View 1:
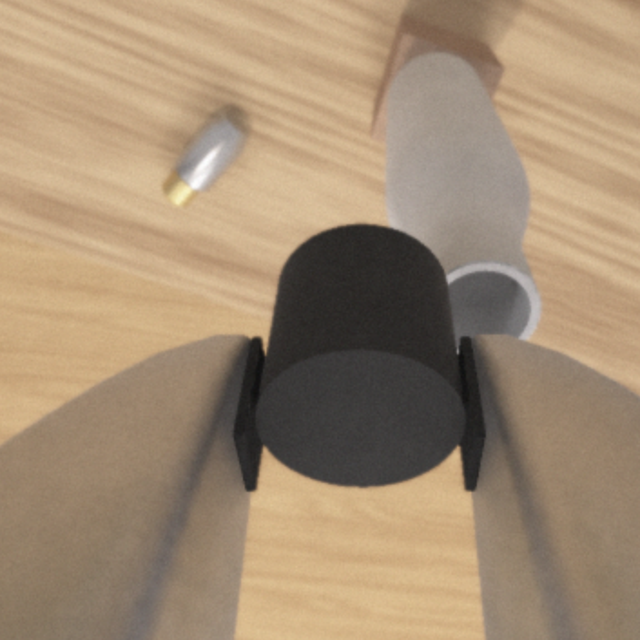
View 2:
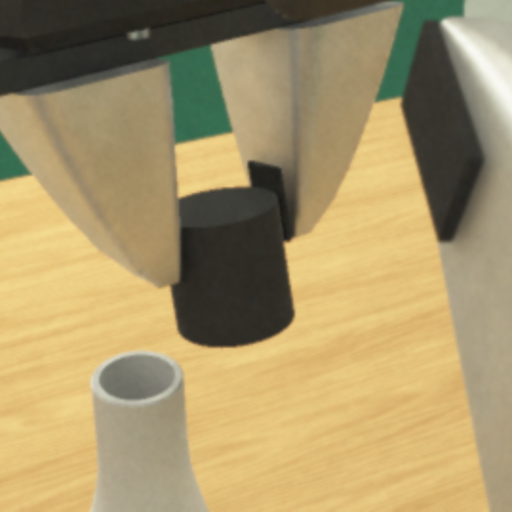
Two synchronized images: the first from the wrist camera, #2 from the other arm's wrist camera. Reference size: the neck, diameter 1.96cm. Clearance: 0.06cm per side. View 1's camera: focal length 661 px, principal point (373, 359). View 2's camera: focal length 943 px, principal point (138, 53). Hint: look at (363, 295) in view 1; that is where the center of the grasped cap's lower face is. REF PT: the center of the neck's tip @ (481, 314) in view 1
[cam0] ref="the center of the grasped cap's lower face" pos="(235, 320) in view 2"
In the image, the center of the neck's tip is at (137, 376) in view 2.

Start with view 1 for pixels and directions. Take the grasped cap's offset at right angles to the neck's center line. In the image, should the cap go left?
No
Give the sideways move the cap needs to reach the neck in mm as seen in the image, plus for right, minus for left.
+18.0 mm
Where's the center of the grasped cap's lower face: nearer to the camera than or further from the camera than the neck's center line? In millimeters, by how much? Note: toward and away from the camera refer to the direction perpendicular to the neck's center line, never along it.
Nearer, 11.6 mm
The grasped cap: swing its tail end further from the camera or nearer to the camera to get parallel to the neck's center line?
Nearer
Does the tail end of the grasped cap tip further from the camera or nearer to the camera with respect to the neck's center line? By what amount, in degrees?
Further, 9°
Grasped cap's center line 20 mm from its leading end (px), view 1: (361, 396)
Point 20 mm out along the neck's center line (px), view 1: (497, 386)
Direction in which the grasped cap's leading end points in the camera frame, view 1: [0.00, -0.69, 0.72]
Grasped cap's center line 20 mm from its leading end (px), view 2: (221, 228)
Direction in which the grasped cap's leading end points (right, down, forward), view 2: [0.17, 0.98, 0.14]
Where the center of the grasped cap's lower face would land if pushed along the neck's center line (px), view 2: (238, 366)
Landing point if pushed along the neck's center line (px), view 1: (365, 262)
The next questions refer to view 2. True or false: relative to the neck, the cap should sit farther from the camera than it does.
False
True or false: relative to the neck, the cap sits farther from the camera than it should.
True
